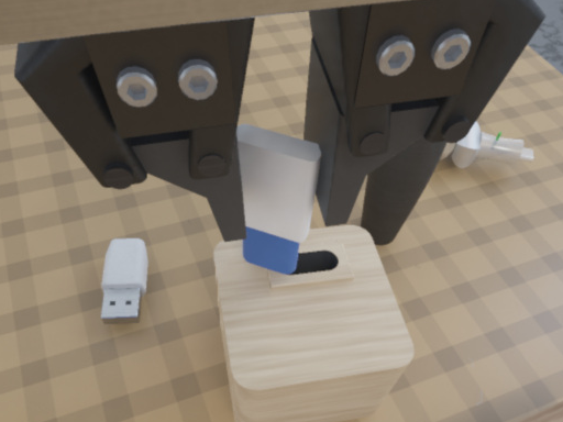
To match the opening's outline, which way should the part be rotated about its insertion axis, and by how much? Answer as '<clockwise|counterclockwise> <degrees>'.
counterclockwise 31

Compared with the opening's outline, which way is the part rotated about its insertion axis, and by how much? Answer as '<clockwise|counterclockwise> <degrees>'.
clockwise 31

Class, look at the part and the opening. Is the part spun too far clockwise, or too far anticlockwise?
clockwise

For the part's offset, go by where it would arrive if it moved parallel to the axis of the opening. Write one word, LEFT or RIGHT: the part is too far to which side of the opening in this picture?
LEFT

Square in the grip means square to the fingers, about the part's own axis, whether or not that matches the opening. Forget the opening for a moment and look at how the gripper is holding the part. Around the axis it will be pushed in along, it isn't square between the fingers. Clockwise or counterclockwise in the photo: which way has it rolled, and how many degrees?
clockwise, 31 degrees

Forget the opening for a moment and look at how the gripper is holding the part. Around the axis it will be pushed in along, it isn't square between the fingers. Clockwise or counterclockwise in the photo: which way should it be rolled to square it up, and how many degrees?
counterclockwise, 31 degrees

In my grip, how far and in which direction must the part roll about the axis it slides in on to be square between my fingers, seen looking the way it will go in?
31° counterclockwise

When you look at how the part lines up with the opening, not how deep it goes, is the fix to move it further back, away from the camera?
Yes

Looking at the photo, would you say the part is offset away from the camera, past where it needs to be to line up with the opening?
No

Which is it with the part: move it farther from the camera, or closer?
Move it farther from the camera, 2.0 mm.
